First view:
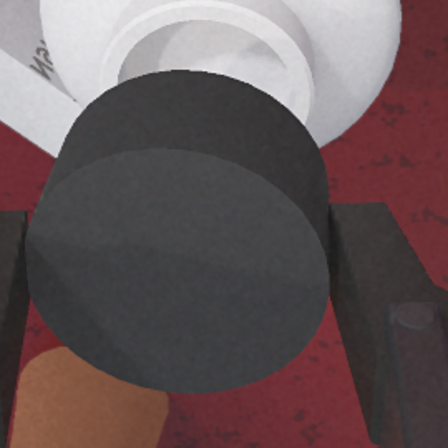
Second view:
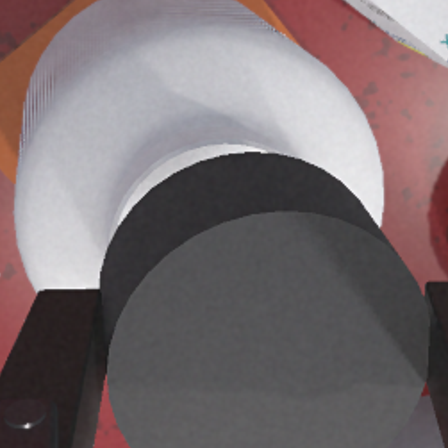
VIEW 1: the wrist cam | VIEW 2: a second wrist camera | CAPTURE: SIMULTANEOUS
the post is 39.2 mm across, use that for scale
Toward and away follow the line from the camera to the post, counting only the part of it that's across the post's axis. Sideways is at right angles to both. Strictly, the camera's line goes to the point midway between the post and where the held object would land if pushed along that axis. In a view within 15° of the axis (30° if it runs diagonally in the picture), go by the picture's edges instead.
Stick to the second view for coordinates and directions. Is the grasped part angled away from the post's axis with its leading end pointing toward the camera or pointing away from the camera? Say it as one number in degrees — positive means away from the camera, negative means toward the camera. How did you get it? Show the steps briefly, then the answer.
Leading end at (244, 287)
20 mm back along its center line: (269, 354)
If it were straight, that would be at (268, 341)
The difference has a component of 12.2 px away from the camera
At about 6.72 px/mm, that's 12.2 / 6.72 = 1.8 mm
Its back end leans asin(1.8 / 20) = 5° that way, so its leading end points toward the camera
Answer: -5
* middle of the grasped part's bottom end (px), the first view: (191, 188)
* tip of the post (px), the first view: (204, 96)
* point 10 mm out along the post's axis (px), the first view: (199, 129)
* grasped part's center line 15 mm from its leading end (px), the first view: (180, 245)
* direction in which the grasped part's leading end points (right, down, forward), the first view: [0.13, -0.46, 0.88]
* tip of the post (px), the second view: (223, 249)
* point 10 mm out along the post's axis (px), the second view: (232, 269)
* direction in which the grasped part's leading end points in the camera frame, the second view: [-0.18, -0.31, 0.93]
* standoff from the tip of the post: 23.2 mm
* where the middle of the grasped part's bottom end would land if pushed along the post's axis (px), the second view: (221, 238)
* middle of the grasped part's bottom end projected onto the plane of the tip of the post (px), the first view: (205, 105)
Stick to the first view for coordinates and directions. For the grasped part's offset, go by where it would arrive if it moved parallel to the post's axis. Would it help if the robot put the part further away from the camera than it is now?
No
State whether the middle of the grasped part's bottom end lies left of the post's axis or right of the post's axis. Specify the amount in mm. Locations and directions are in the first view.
0.4 mm right
